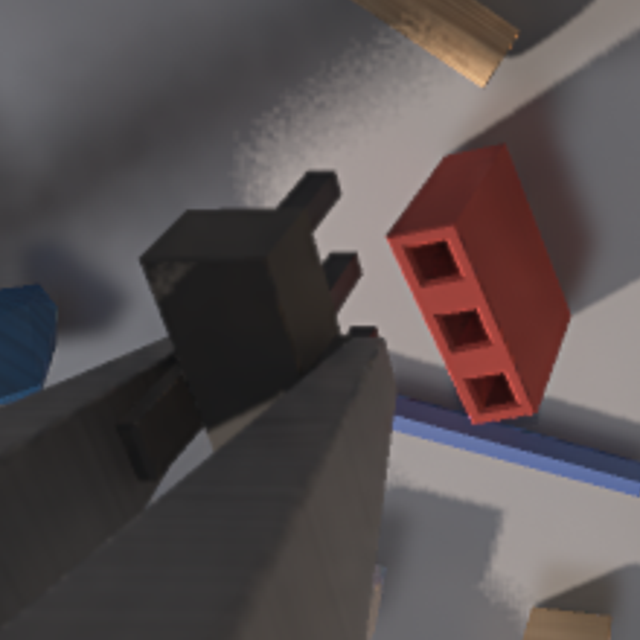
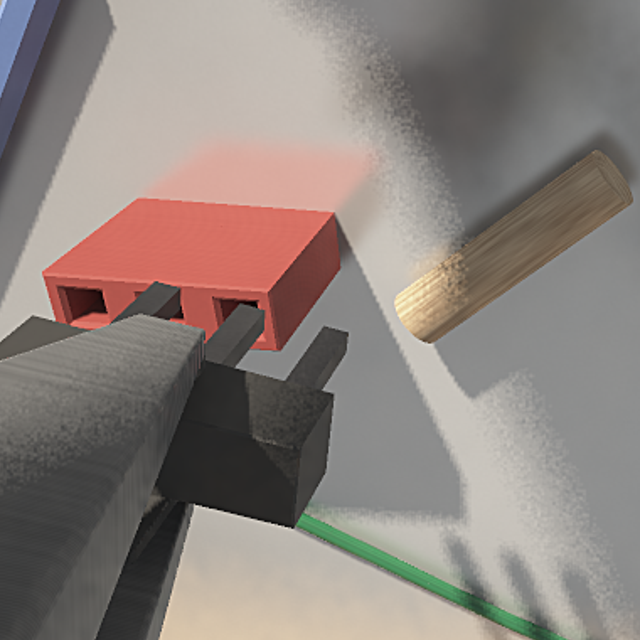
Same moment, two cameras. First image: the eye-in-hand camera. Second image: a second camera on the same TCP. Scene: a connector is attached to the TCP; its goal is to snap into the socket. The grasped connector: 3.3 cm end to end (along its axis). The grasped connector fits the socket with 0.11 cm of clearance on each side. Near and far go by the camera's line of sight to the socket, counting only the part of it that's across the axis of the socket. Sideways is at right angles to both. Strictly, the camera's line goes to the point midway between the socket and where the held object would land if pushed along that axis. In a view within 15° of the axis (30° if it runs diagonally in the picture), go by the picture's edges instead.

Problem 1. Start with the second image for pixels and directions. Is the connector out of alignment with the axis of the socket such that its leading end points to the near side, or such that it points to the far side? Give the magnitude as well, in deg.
near side, 2 degrees
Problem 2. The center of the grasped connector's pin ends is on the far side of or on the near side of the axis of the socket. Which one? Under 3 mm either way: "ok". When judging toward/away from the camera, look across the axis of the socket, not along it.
near side
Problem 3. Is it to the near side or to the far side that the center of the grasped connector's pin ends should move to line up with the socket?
far side
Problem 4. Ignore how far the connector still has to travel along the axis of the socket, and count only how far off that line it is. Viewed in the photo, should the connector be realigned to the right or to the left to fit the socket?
Left
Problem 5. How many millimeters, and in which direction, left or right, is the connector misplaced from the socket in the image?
10 mm, right
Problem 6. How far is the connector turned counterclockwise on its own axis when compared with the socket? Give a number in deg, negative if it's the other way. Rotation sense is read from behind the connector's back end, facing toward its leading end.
-12
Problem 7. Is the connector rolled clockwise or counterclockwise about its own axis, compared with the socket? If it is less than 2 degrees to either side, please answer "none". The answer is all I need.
clockwise
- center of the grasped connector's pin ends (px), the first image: (346, 263)
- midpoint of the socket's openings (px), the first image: (464, 330)
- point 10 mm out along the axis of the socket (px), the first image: (446, 365)
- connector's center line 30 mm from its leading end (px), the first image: (261, 390)
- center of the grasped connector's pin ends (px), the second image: (252, 317)
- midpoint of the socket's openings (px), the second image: (162, 313)
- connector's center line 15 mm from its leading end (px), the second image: (205, 372)
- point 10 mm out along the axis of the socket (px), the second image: (131, 345)
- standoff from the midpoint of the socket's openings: 11 mm
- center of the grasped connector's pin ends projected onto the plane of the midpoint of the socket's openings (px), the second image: (279, 284)
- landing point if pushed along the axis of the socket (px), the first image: (372, 228)
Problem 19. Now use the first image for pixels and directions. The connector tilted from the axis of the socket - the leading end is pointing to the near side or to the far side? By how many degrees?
0 degrees
